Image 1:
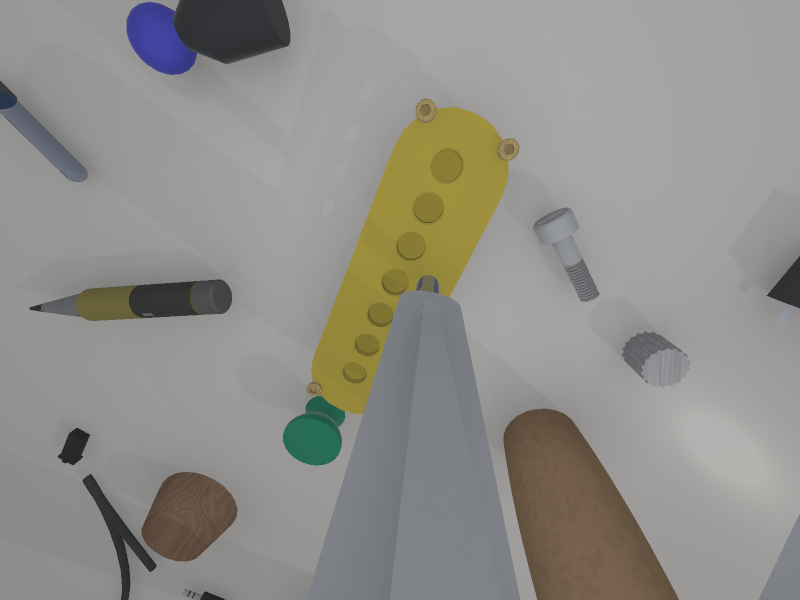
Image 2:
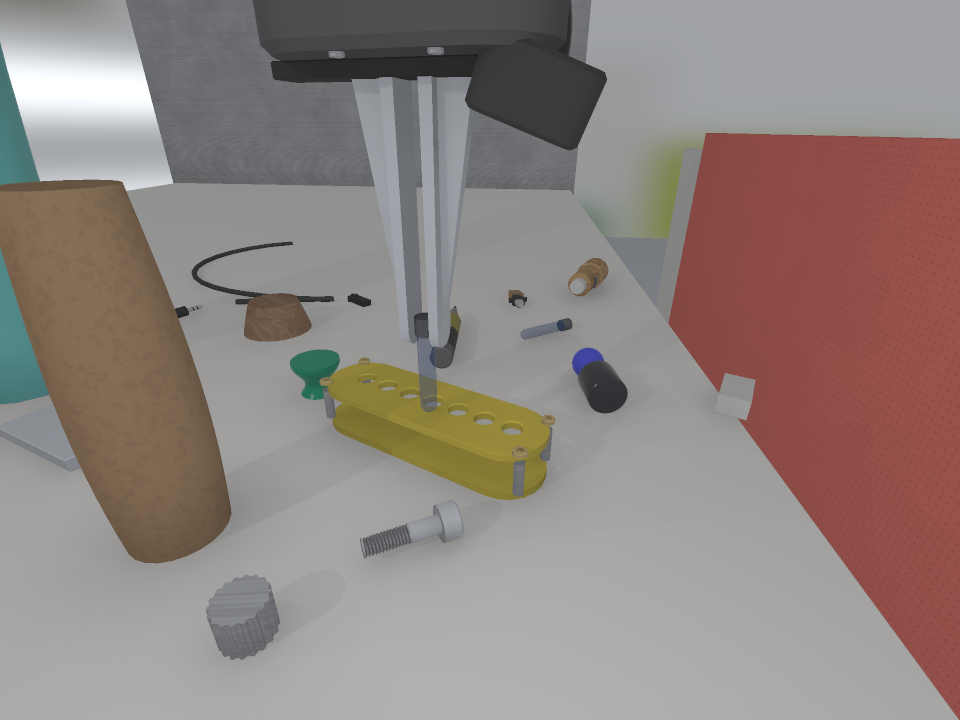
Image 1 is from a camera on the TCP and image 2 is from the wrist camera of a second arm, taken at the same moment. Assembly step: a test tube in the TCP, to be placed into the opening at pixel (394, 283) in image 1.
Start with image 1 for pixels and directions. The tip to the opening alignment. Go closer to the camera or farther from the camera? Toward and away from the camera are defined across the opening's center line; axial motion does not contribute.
farther
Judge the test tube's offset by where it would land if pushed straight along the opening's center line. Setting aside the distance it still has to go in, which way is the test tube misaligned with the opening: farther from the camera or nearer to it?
Nearer
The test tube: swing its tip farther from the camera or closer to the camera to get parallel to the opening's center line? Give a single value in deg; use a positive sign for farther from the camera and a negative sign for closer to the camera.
0
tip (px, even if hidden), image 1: [428, 283]
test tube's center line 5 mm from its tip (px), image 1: [427, 287]
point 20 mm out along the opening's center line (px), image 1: [387, 301]
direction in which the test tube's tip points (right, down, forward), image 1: [0.10, -0.35, 0.93]
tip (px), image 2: [429, 410]
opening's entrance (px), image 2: [433, 400]
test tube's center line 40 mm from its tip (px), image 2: [425, 334]
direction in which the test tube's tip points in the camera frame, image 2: [-0.01, 0.90, 0.44]
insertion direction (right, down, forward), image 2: [-0.01, 0.90, 0.44]
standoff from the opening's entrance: 2.2 mm
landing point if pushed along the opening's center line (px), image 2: [429, 414]
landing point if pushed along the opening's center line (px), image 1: [428, 281]
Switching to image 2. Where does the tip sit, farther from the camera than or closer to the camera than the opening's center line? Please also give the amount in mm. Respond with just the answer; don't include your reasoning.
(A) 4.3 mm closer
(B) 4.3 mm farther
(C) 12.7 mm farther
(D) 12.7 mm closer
D
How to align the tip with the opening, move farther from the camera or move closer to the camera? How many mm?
farther, 12.7 mm
